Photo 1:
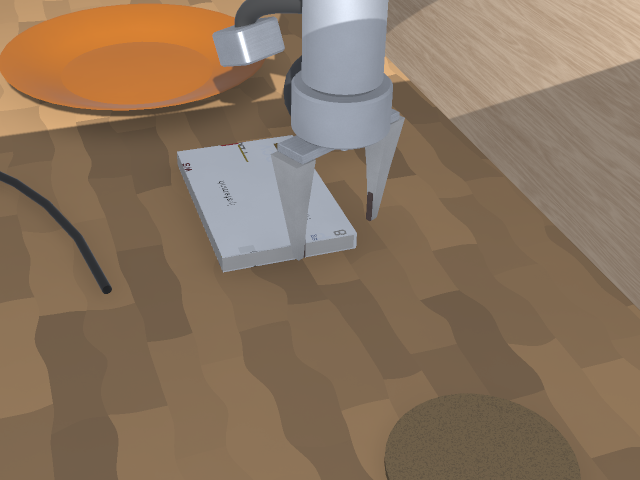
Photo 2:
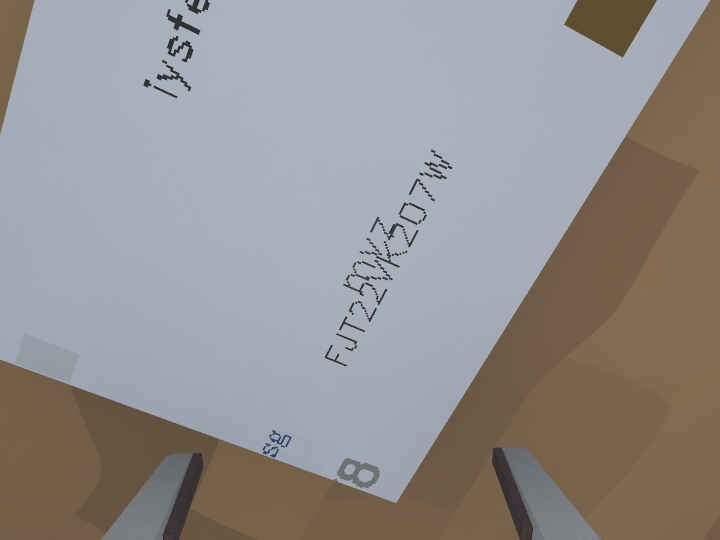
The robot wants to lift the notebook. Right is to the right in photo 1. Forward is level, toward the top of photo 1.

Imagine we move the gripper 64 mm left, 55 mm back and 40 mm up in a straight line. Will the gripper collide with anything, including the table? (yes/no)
no
